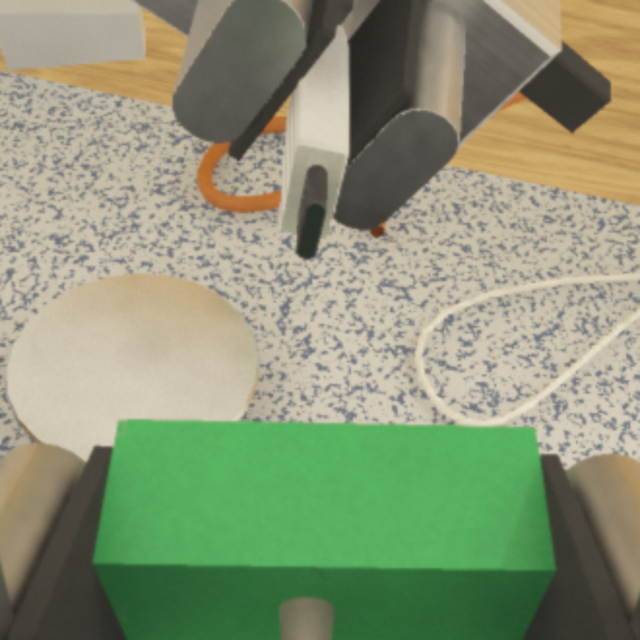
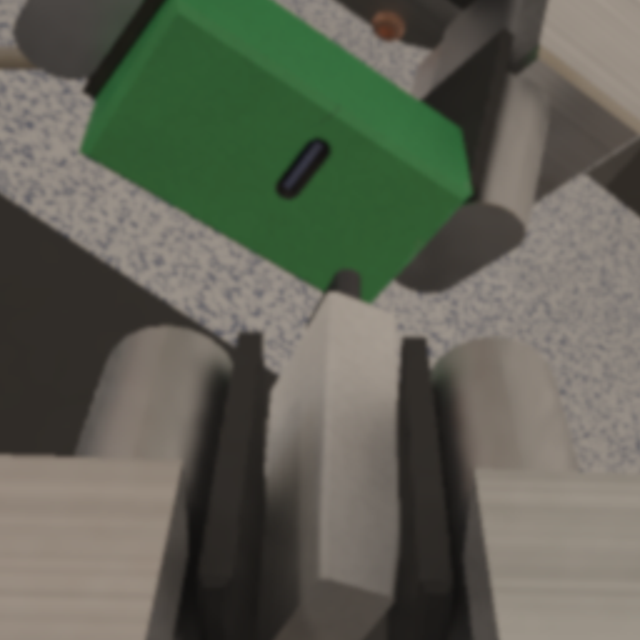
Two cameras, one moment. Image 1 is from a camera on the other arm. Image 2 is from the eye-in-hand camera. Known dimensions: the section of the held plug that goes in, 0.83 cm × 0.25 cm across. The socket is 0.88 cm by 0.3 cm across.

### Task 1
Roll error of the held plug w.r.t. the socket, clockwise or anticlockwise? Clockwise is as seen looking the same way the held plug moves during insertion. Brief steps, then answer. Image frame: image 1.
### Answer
Across its tip, its midline runs from (300, 230) to (321, 234)
Matched to the socket, that would run from (300, 232) to (322, 232)
So it's rolled about 11° anticlockwise
Final answer: Anticlockwise

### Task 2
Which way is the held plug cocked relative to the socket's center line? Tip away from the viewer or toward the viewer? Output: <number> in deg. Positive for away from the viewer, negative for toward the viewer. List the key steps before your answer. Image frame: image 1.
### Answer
Tip at (311, 232)
30 mm back along its center line: (316, 86)
If it were straight, that would be at (316, 79)
The difference has a component of 7.7 px away from the viewer
At about 7.2 px/mm, that's 7.7 / 7.2 = 1.1 mm
Its rear end leans asin(1.1 / 30) = 2° that way, so its tip points toward the viewer
Final answer: -2

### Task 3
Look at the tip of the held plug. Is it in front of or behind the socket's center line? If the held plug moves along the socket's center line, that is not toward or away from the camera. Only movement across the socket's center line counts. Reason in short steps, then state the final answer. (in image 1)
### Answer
Image 1: tip at (311, 232), socket at (310, 467)
Image 2: tip at (333, 301), socket at (302, 169)
Let g be the gap along the axis, d the offset away from image 1's camera, and s the offset to the right in image 1
s ≈ -0.8 mm
In image 1 it looks 26.8 mm out along the axis: 0.82 g - 0.58 d = 26.8
In image 2 it looks 11.4 mm out along the axis: 0.5 g + 0.74 d - 0.44 s = 11.4
Solving: g = 29.3 mm, d = -4.8 mm
Final answer: In front

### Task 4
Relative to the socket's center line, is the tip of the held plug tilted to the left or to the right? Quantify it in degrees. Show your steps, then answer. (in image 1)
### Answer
Tip at (311, 232)
30 mm back along its center line: (316, 86)
If it were straight, that would be at (316, 79)
The difference has a component of 0.3 px to the right
At about 7.54 px/mm, that's 0.3 / 7.54 = 0.0 mm
Its rear end leans asin(0.0 / 30) = 0° that way
Final answer: 0°

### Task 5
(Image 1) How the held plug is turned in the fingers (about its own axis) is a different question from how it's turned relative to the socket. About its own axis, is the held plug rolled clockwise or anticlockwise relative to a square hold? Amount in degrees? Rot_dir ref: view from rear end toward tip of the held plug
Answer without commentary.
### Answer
Clockwise, 23°

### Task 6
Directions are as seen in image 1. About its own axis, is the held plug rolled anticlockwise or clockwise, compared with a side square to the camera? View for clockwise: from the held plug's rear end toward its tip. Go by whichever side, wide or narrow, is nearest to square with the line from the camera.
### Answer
Anticlockwise
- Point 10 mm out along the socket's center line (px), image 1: (313, 391)
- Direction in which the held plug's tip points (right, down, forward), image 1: [0.00, 0.83, -0.55]
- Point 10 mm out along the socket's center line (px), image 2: (300, 218)
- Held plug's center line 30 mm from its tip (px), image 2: (325, 564)
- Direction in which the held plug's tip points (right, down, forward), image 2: [0.00, -0.70, 0.71]
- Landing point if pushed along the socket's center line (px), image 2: (332, 140)
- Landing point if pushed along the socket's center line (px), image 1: (304, 438)

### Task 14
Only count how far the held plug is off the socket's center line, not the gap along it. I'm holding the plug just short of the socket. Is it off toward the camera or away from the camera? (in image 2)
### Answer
It's off toward the camera.

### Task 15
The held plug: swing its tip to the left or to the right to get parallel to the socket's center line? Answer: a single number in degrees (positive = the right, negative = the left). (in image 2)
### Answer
-1
